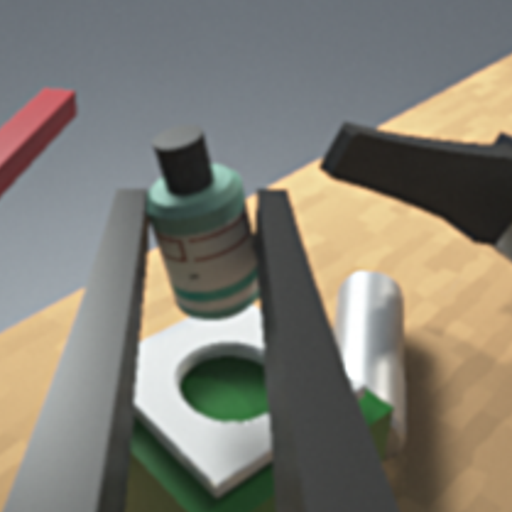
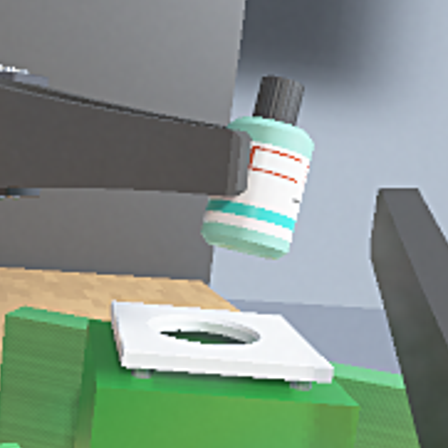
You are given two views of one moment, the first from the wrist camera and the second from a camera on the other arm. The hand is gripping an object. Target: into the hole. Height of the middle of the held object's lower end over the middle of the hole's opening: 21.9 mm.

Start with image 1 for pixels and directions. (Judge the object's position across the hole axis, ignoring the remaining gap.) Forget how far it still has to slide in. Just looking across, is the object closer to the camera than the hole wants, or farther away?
farther away
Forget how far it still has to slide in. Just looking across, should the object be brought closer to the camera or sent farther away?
closer
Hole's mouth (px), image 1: (230, 379)
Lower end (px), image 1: (221, 296)
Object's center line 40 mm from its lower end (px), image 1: (182, 155)
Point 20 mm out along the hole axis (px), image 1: (233, 319)
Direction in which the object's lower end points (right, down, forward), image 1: [0.24, 0.82, 0.52]
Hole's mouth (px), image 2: (204, 329)
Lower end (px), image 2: (241, 250)
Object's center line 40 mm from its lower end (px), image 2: (278, 100)
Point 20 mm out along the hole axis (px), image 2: (213, 254)
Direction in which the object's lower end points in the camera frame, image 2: [-0.24, 0.97, -0.05]
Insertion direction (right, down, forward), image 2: [-0.12, 0.98, 0.15]
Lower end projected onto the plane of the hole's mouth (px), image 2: (231, 333)
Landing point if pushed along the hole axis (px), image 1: (219, 362)
